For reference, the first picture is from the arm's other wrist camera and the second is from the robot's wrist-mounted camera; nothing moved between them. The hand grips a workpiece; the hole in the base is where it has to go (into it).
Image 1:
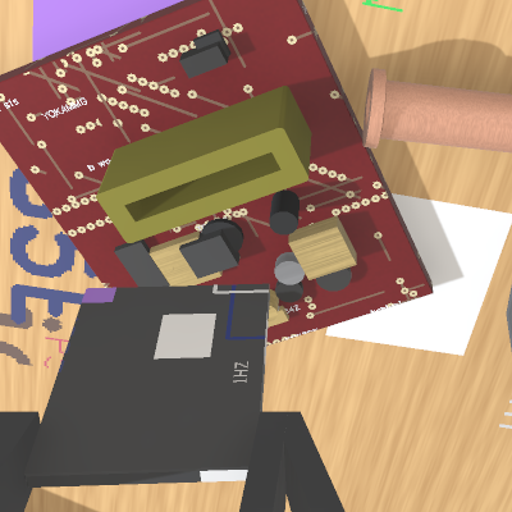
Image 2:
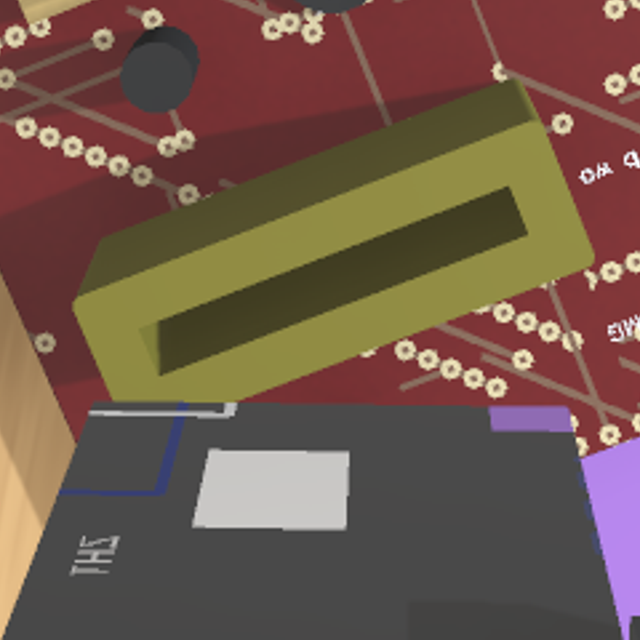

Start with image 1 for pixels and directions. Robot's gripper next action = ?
Roll the workpiece 22° counterclockwise, as seen from its rear end. Then guide it straight in.
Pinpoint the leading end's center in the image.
(179, 291)
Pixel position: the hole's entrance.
(201, 187)
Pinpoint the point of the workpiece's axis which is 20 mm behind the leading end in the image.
(157, 397)
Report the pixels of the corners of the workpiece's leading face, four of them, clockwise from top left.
(86, 287), (269, 282), (270, 295), (89, 300)
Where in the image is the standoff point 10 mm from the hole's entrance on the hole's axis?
(193, 224)
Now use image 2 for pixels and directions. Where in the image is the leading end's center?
(329, 422)
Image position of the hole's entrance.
(332, 282)
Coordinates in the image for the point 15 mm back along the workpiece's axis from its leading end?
(319, 557)
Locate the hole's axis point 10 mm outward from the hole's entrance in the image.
(332, 332)
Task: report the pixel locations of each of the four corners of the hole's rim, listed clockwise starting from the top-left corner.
(138, 328), (509, 185), (528, 234), (158, 376)
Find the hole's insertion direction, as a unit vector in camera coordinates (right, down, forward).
[0.03, -0.15, 0.99]
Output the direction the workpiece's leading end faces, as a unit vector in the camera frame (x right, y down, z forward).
[0.05, -0.18, 0.98]
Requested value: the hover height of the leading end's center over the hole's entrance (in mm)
25.0
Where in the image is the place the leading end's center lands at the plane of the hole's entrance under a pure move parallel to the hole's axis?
(330, 277)
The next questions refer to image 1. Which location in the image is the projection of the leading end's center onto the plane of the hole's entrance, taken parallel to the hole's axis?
(202, 189)
